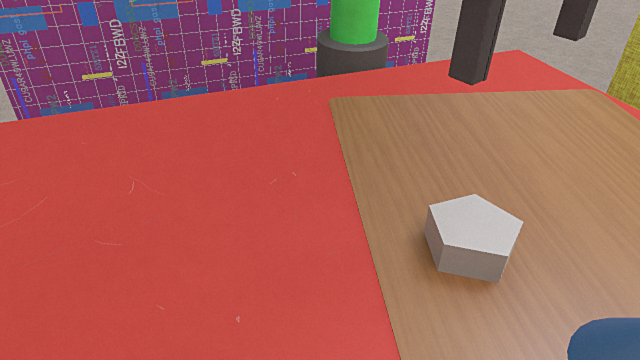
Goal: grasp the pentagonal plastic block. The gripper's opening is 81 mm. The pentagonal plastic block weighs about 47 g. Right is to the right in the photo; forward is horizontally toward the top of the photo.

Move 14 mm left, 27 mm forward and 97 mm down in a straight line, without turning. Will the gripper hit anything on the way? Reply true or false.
false
